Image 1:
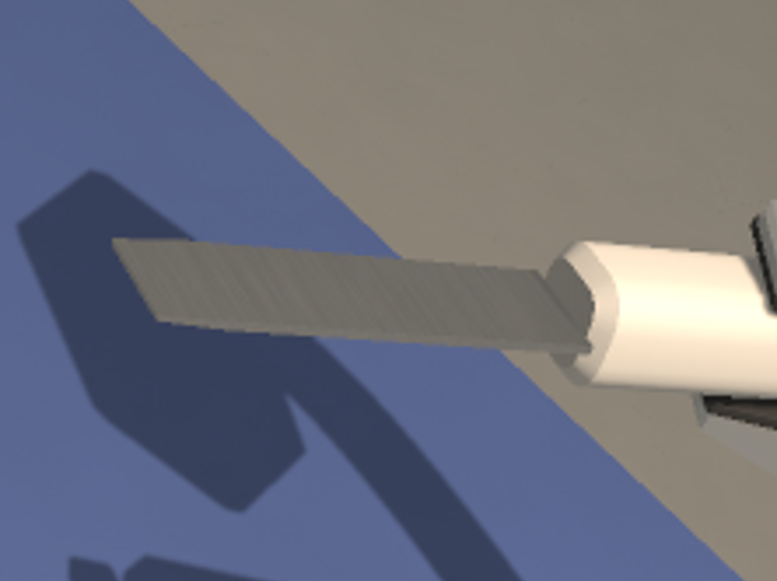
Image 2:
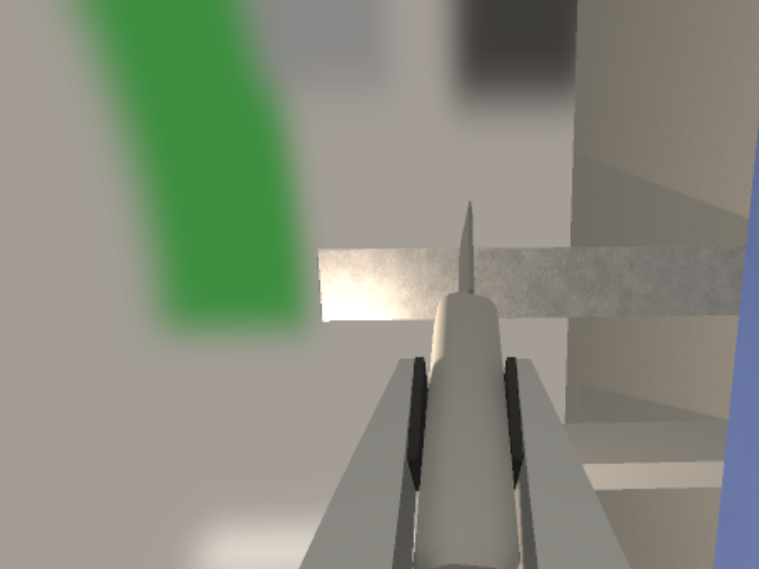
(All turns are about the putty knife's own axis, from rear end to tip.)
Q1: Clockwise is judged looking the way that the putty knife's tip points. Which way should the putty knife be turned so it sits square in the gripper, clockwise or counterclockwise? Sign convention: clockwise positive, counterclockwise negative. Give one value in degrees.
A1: -11.2

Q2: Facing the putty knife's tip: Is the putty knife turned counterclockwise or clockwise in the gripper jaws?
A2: Counterclockwise
